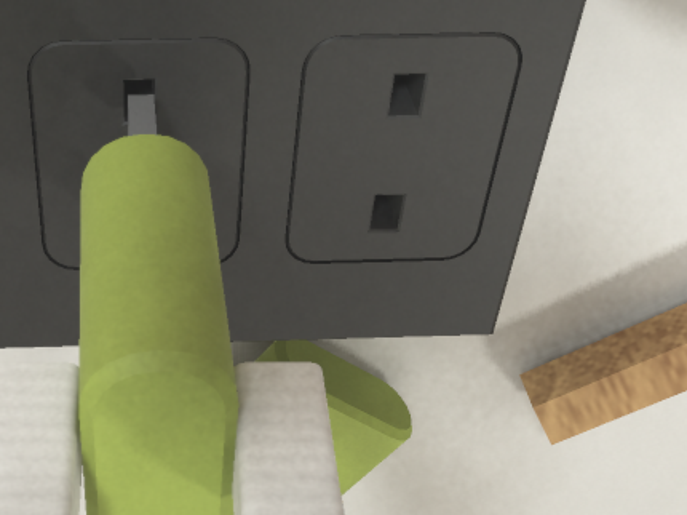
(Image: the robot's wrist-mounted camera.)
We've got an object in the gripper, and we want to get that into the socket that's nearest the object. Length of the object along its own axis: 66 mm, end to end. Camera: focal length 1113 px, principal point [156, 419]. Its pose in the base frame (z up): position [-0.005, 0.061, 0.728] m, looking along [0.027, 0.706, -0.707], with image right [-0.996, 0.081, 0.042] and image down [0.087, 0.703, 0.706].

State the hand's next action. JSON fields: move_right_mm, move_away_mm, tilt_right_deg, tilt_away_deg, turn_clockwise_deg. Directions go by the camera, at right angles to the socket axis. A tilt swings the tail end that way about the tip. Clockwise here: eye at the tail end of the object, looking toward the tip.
{"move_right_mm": -0.1, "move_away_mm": -0.2, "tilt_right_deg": 0, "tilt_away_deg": 0, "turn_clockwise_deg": 0}
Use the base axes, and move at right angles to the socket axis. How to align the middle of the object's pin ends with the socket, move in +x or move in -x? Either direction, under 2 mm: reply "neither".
neither
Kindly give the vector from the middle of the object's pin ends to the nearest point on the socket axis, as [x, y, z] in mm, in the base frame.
[0.1, -0.2, 0.0]
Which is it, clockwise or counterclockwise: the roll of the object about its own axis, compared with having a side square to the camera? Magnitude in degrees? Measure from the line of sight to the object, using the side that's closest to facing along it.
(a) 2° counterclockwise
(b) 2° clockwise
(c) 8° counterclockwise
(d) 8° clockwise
b
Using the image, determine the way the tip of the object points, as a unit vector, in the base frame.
[0.00, -0.01, -1.00]
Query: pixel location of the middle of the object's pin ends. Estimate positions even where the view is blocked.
[141, 173]
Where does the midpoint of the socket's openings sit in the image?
[140, 163]
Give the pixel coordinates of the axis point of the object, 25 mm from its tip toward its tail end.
[147, 268]
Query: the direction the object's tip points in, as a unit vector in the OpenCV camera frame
[-0.04, -0.71, 0.70]
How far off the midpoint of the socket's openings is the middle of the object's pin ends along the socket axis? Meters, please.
0.0025 m
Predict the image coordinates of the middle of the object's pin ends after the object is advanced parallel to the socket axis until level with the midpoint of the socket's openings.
[141, 164]
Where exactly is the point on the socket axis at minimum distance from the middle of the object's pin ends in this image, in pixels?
[140, 171]
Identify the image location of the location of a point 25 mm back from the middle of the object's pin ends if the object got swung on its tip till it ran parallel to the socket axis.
[147, 267]
